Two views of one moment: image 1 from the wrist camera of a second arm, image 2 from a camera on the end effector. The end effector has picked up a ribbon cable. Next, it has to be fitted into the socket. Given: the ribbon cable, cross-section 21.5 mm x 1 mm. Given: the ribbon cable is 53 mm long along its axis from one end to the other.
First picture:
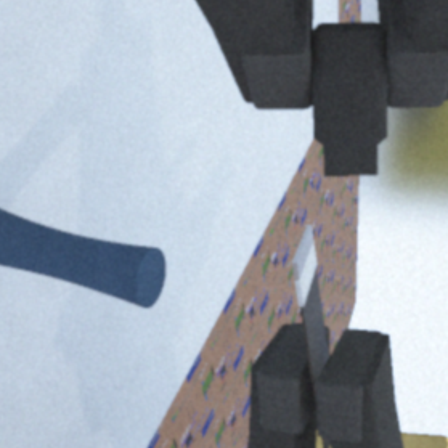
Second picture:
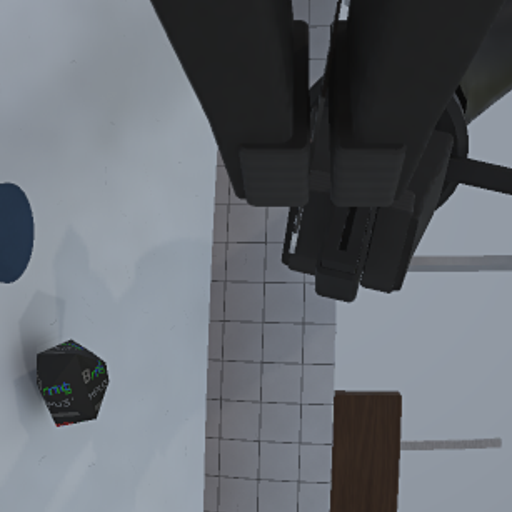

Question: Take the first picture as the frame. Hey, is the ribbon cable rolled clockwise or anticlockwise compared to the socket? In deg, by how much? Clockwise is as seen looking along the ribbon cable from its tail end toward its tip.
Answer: anticlockwise, 5.5°
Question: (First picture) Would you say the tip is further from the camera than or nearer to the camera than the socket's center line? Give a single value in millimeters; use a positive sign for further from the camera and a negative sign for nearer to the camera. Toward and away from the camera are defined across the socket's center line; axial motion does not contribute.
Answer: 13.7
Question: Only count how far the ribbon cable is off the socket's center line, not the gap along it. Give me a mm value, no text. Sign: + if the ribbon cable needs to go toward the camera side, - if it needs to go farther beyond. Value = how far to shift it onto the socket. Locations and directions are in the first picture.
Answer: 13.7
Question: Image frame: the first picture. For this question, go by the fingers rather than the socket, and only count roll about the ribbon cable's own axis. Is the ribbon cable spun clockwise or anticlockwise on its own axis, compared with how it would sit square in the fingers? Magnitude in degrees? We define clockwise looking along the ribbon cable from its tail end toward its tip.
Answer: clockwise, 9.0°
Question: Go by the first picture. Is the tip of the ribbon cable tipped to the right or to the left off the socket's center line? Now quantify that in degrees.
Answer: left, 5.9°
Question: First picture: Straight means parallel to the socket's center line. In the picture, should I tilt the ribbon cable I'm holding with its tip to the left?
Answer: No
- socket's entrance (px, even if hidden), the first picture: [348, 155]
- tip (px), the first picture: [302, 242]
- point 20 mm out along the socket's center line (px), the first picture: [350, 256]
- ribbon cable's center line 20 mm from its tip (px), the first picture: [314, 322]
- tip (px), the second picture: [300, 207]
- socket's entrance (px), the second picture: [352, 210]
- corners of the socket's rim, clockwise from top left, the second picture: [357, 173], [364, 174], [345, 250], [338, 249]
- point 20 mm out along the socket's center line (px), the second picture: [357, 169]
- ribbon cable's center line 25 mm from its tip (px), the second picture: [312, 144]
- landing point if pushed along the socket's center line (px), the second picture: [300, 249]
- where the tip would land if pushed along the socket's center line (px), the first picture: [299, 141]
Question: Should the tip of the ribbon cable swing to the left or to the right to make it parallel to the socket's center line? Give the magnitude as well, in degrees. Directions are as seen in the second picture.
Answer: right, 5.8°
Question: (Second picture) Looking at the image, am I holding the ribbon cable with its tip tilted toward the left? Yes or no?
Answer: Yes
